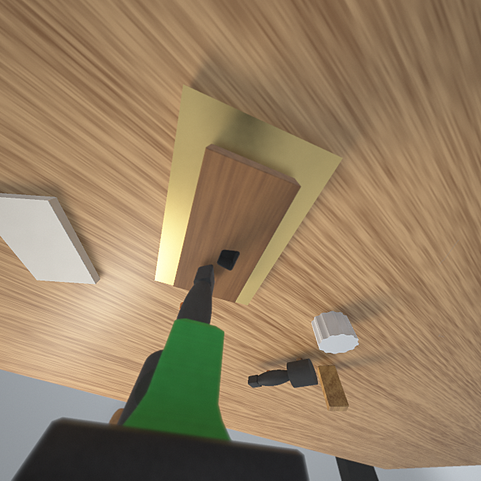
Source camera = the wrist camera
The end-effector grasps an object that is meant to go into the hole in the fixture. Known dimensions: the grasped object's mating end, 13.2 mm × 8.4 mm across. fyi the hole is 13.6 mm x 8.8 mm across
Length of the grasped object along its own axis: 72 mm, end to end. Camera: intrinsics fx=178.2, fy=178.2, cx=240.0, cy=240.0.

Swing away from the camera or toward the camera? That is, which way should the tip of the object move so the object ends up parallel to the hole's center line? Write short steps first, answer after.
If it were straight, the object would be seen about 46° from end-on
It's seen about 39° from end-on
Its rear end leans 46 - 39 = 7° toward the camera, so its tip points away from the camera
=> Toward

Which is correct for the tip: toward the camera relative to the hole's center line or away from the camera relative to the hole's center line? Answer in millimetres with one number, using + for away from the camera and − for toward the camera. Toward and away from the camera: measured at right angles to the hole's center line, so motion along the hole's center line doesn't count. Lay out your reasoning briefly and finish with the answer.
Tip at (206, 273), hole at (227, 259)
Gap along the axis ≈ 1.4 mm
Pushed straight in, it lands at (207, 271)
Its miss has a component of 16.4 px away from the camera
Scale that way ≈ 1.37 px/mm
Offset = 16.4 / 1.37 = 12.0 mm
=> +12.0

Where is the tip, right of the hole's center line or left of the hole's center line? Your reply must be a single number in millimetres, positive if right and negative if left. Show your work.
Tip at (206, 273), hole at (227, 259)
Gap along the axis ≈ 1.4 mm
Pushed straight in, it lands at (207, 271)
Its miss has a component of 17.4 px left
Scale that way ≈ 1.85 px/mm
Offset = 17.4 / 1.85 = 9.4 mm
=> -9.4

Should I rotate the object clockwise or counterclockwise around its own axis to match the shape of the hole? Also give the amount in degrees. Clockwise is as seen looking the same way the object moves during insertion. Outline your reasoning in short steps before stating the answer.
Across its tip, its midline runs from (199, 273) to (213, 273)
Matched to the hole, that would run from (199, 271) to (213, 275)
So it's rolled about 21° counterclockwise
=> Clockwise, 21°
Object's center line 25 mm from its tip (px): (196, 310)
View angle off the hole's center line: 40°
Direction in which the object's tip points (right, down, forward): [0.00, -0.46, 0.89]
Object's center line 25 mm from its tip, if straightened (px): (195, 314)
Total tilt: 7°
